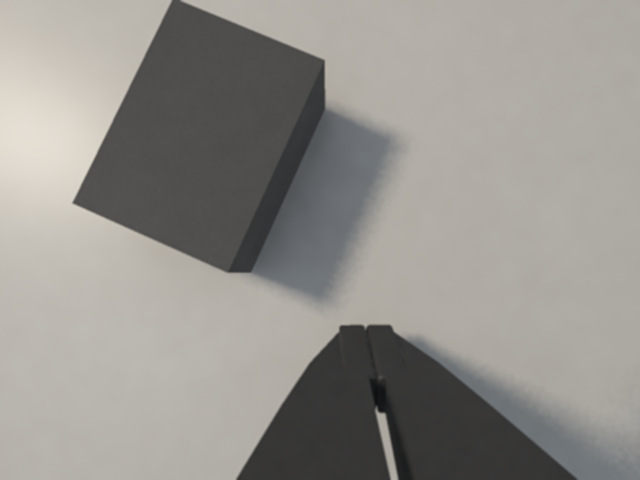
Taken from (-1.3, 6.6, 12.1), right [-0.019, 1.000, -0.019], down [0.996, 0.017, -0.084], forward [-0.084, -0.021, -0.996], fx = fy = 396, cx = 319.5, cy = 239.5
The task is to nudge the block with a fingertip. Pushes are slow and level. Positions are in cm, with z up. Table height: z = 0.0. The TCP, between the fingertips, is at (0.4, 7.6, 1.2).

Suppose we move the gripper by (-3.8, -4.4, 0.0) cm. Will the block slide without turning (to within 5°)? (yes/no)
no

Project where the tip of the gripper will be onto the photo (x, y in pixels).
(210, 199)

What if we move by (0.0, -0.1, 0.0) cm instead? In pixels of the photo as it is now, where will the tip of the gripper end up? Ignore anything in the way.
(363, 339)

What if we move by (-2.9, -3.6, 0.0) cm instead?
(236, 232)

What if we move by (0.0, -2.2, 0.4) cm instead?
(282, 340)
